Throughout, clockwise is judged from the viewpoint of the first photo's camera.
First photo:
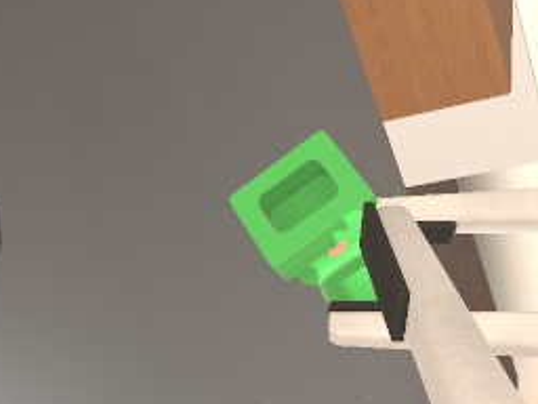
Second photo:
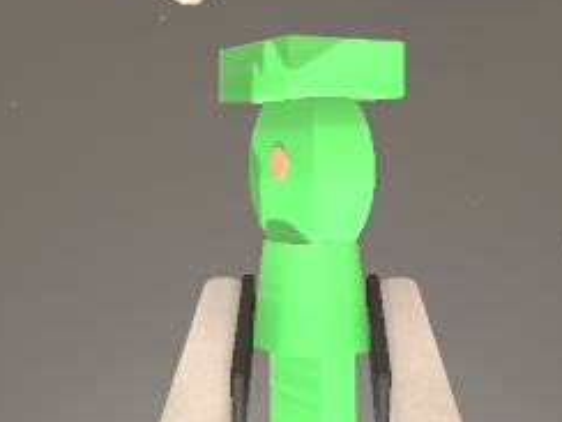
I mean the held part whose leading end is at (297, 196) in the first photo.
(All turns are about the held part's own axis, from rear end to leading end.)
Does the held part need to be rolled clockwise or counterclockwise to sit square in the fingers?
clockwise
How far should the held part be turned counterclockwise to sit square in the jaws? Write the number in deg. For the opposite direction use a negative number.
-30
